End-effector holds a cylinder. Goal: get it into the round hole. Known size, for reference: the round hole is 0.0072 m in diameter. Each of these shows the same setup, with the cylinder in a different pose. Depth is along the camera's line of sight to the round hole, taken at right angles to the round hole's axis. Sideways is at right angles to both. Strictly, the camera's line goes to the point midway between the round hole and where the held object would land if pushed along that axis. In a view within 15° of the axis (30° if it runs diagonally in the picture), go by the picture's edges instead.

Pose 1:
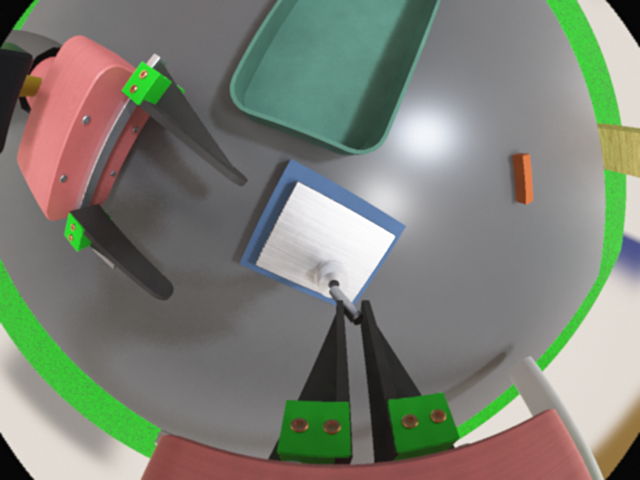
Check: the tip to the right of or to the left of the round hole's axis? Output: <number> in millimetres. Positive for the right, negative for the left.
-1.0
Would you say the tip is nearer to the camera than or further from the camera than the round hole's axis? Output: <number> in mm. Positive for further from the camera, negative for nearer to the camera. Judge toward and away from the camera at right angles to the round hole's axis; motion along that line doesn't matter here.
-1.6
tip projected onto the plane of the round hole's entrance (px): (331, 283)
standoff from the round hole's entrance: 8.2 mm

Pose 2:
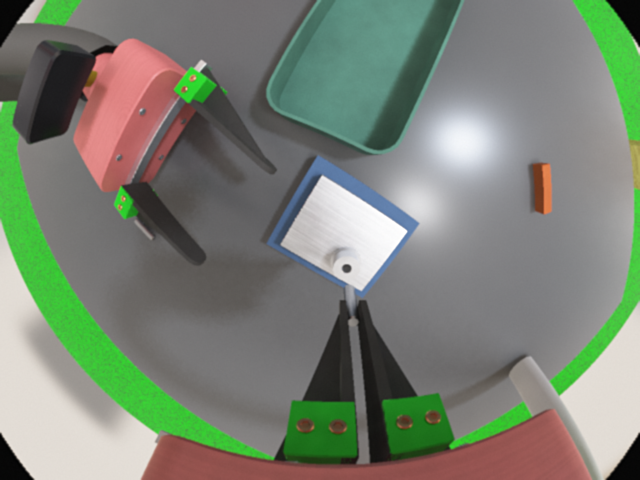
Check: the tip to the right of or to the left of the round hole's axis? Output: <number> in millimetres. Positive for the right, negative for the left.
0.0
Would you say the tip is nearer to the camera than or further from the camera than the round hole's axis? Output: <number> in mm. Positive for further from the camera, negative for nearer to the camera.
0.0
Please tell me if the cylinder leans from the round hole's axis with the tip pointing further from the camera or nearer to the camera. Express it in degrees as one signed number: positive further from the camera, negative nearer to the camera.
0
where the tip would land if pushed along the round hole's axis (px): (346, 268)
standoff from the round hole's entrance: 26.7 mm

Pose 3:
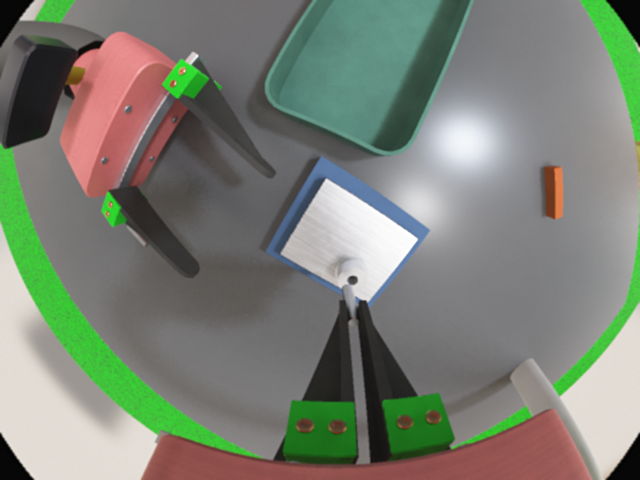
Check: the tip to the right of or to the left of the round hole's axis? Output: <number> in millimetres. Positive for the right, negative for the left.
-4.1
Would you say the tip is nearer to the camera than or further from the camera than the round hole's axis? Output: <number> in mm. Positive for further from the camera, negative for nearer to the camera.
-2.1
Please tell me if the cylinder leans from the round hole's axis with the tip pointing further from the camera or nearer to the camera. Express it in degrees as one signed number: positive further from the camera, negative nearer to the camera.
-2
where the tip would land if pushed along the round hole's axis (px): (345, 278)
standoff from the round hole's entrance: 11.6 mm

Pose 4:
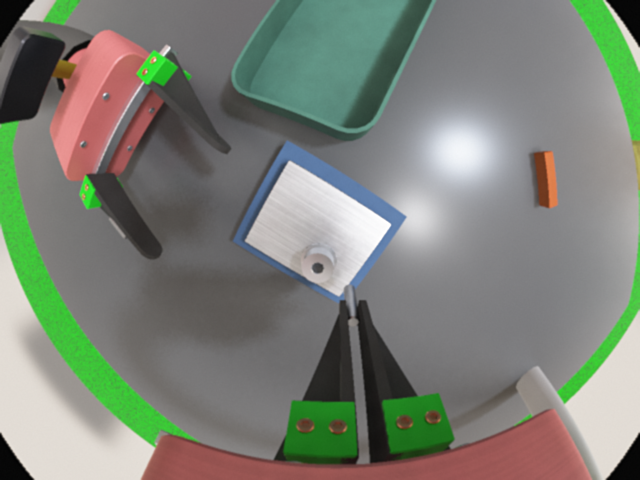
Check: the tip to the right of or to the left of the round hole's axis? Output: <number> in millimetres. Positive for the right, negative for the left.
18.6
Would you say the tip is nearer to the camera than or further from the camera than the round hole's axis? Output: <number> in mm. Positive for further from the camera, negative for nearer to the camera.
12.4
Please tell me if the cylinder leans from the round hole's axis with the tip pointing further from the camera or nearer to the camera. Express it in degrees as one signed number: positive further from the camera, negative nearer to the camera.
-4
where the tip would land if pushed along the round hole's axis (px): (348, 286)
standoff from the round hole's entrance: 2.8 mm

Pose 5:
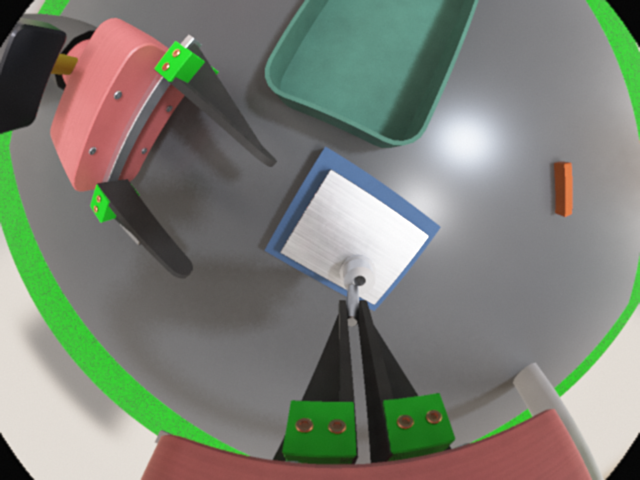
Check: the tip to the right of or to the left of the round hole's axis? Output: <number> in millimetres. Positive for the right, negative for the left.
-4.5
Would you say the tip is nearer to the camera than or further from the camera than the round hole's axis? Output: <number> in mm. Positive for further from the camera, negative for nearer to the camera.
3.9
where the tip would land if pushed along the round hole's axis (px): (353, 288)
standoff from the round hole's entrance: 0.7 mm

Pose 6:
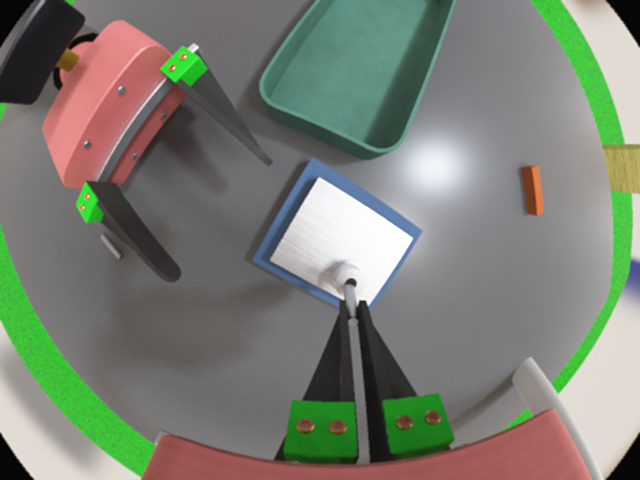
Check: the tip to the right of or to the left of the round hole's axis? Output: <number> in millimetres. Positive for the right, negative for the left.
-2.2
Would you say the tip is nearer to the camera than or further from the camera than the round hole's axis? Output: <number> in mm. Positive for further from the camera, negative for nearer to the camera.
1.9
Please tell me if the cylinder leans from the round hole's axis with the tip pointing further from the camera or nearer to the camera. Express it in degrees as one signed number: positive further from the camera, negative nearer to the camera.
-4
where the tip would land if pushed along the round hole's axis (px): (348, 288)
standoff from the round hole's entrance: 0.6 mm

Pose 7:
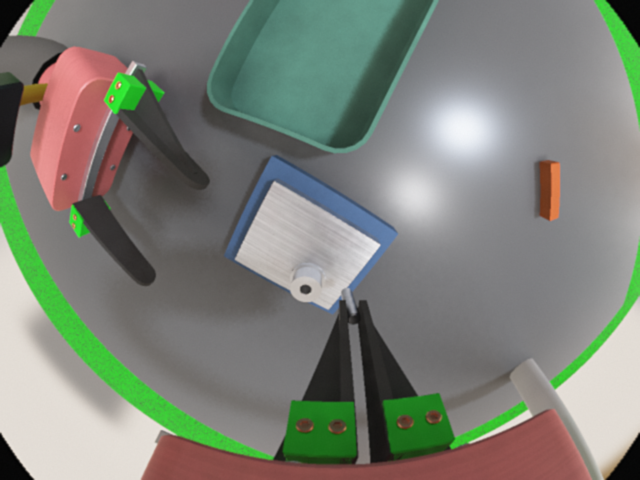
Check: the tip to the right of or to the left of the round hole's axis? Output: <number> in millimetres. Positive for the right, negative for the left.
24.6
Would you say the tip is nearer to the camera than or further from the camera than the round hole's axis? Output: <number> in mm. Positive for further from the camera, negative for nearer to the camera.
0.2
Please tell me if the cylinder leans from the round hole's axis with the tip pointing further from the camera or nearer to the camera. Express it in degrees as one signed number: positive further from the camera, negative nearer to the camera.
11
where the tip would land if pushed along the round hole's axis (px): (346, 291)
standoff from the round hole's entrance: 0.7 mm

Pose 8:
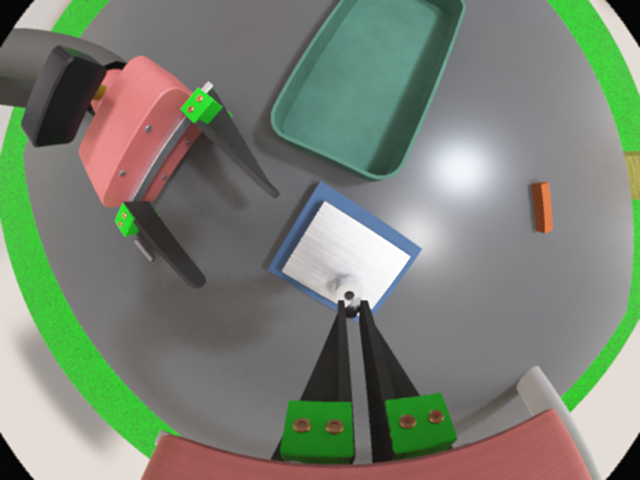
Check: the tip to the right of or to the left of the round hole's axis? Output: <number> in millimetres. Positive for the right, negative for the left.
4.8
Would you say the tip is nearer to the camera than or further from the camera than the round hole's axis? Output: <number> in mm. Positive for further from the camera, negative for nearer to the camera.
-3.5
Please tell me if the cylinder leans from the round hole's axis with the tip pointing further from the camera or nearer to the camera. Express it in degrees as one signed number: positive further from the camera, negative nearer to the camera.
20
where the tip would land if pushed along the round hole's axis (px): (355, 290)
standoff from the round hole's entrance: 18.5 mm
